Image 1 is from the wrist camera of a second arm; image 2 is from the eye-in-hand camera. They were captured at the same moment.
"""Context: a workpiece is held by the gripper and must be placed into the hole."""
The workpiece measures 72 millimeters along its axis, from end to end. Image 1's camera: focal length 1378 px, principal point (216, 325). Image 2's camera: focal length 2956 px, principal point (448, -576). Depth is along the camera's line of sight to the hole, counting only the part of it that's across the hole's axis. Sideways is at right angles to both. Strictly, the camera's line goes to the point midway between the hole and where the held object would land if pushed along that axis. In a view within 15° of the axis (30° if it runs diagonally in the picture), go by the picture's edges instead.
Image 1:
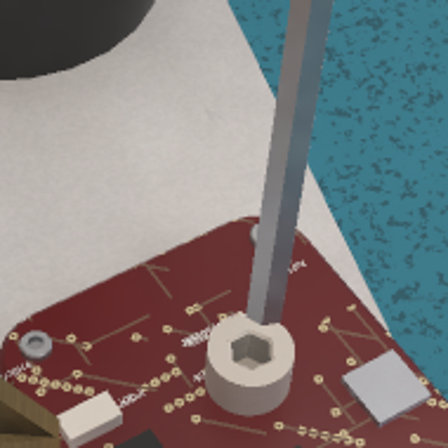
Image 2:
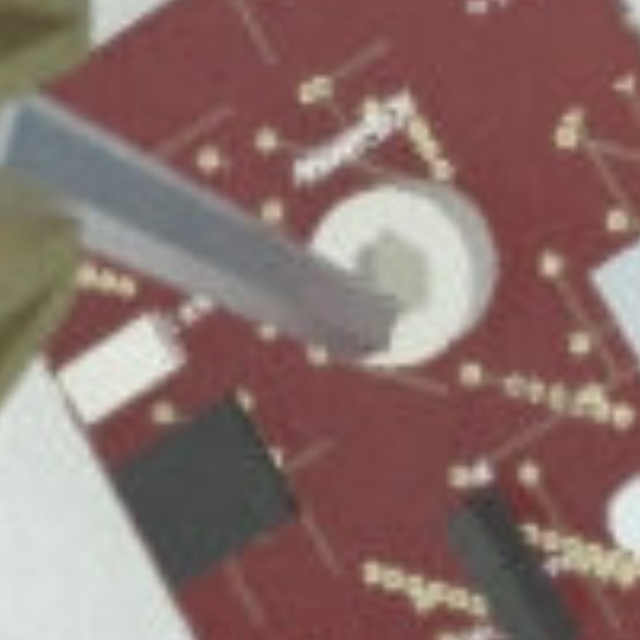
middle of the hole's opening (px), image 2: (388, 277)
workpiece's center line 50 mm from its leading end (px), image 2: (124, 204)
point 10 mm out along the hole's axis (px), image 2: (343, 301)
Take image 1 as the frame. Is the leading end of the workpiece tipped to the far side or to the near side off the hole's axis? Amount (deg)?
near side, 15°
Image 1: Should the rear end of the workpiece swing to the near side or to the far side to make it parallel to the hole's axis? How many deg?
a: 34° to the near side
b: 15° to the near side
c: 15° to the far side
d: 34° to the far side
b
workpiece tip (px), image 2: (362, 323)
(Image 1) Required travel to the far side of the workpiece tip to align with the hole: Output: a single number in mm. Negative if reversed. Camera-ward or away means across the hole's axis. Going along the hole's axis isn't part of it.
+1
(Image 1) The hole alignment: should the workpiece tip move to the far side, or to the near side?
far side
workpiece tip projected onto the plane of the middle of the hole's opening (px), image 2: (401, 300)
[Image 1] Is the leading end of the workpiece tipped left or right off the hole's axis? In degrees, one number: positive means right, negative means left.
-1
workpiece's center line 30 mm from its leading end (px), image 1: (298, 88)
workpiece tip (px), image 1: (264, 315)
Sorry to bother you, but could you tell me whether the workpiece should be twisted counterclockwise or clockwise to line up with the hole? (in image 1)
Counterclockwise
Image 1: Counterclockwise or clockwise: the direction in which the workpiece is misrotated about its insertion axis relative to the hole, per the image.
clockwise
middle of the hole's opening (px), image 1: (251, 349)
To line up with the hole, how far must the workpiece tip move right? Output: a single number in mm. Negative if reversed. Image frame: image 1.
-1
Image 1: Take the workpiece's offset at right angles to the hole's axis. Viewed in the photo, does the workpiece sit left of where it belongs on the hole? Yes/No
No
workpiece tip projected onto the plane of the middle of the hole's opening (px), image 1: (258, 358)
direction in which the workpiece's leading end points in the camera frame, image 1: [-0.10, 0.76, 0.64]
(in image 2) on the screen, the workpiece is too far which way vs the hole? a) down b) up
a
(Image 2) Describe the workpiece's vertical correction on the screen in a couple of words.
Move it up
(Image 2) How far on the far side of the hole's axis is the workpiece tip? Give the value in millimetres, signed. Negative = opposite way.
0
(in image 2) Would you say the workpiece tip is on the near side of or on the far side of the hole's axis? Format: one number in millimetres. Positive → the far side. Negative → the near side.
0
